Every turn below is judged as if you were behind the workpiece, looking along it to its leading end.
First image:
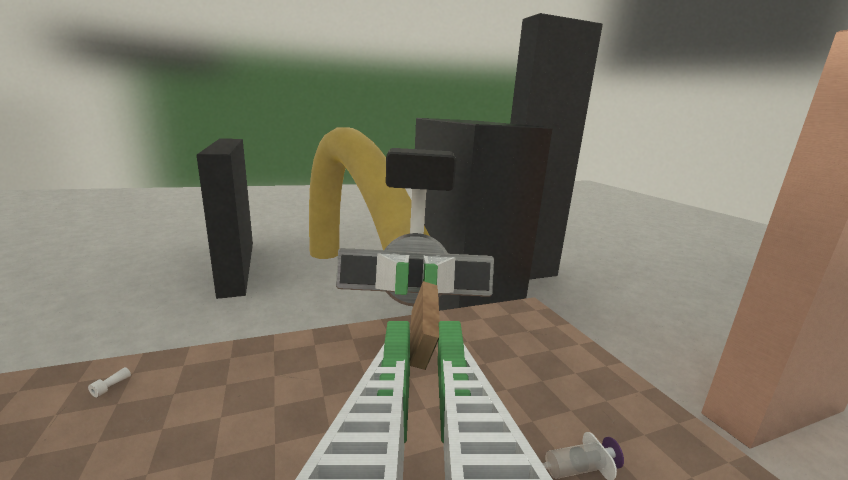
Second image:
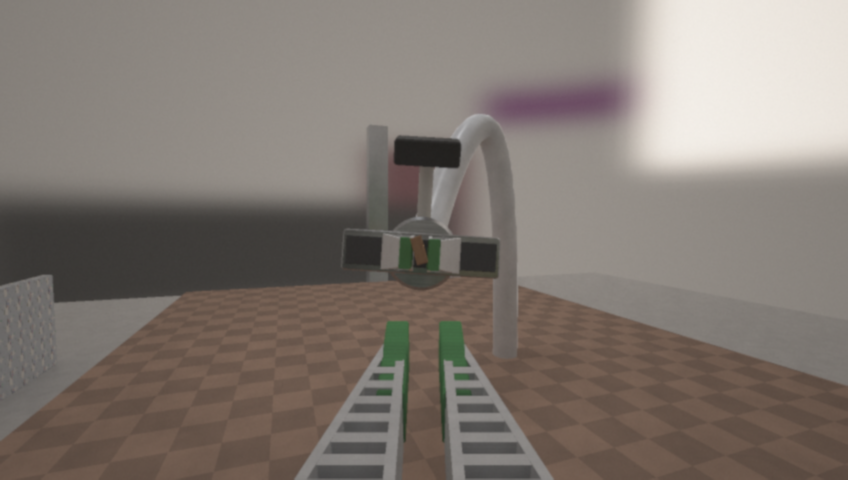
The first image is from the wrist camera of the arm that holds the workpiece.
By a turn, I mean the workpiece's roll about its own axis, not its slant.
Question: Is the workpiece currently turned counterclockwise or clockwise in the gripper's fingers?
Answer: clockwise
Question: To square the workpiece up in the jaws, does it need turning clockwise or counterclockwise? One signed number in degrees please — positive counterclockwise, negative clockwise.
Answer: 19
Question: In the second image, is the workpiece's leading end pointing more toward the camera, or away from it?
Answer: toward
